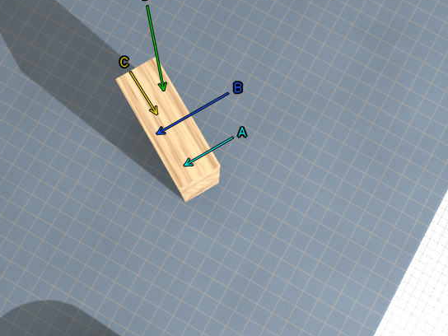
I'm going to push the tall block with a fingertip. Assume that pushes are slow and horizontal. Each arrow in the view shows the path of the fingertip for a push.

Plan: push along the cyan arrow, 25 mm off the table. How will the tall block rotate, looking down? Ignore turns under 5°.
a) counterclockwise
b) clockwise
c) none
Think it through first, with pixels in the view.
The push goes from [232, 137] to [184, 165].
In the view, it goes mostly left.
The center of mass is at [172, 136]. Projected to the push's height, it's at [174, 142].
The push's line passes below the center of mass.
Pushing left, below the center of mass, turns it clockwise.
Answer: b
